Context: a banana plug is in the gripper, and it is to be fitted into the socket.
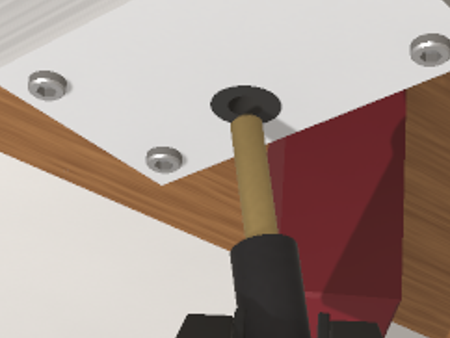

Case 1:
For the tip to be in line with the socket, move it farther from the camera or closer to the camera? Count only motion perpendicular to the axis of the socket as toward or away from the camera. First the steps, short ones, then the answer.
Tip at (245,120), socket at (246,105)
Gap along the axis ≈ 1.3 mm
Pushed straight in, it lands at (246,111)
Its miss has a component of 5.5 px farther from the camera
Scale that way ≈ 4.47 px/mm
Offset = 5.5 / 4.47 = 1.2 mm
=> closer
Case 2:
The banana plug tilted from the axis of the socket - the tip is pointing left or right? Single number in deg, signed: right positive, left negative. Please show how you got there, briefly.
Tip at (245,120)
20 mm back along its center line: (265,265)
If it were straight, that would be at (236,265)
The difference has a component of 29.3 px right
At about 8.4 px/mm, that's 29.3 / 8.4 = 3.5 mm
Its rear end leans asin(3.5 / 20) = 10° that way, so its tip points left
=> -10
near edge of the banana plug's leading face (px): (246,114)
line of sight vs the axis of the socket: 57°
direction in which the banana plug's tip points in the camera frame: [-0.10, -0.94, 0.33]
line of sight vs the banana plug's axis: 58°
